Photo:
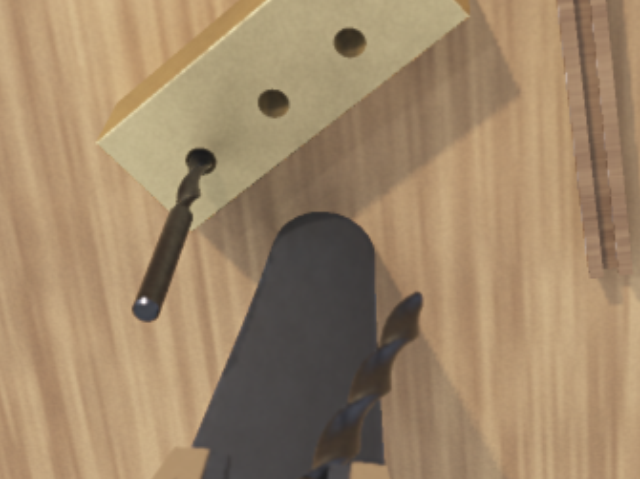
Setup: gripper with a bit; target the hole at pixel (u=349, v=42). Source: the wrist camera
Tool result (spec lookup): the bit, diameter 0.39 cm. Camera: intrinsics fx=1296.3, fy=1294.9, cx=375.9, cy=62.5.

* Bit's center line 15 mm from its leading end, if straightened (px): (410, 395)
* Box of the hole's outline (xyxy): [333, 27, 366, 57]
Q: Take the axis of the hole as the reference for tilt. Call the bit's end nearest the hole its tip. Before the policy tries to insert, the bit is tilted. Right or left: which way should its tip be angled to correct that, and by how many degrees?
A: Left, 15 degrees
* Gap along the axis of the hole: 68.6 mm
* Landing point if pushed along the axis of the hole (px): (428, 47)
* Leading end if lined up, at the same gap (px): (302, 298)
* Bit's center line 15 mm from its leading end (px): (370, 387)
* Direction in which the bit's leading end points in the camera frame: [0.32, -0.37, 0.87]
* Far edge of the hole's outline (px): (348, 57)
